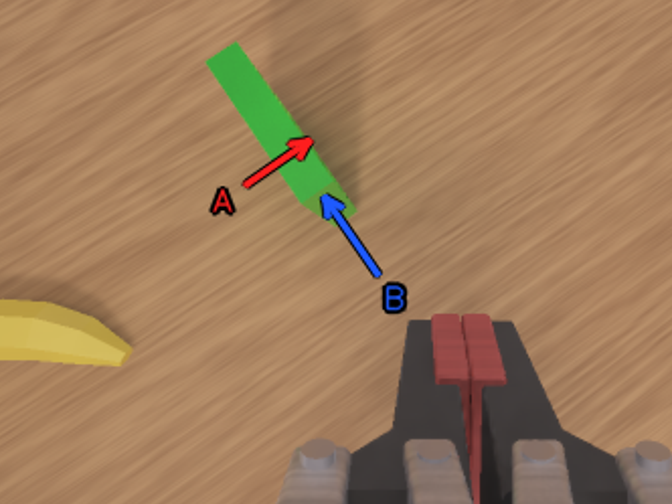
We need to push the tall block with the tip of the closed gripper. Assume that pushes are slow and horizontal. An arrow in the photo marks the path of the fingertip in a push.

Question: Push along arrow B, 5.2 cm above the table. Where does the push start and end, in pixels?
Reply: From (377, 274) to (325, 198)

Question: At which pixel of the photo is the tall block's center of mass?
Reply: (293, 148)

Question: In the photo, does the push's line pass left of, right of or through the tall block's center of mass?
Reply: Through it

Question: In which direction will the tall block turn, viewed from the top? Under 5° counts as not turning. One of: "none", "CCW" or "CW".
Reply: none
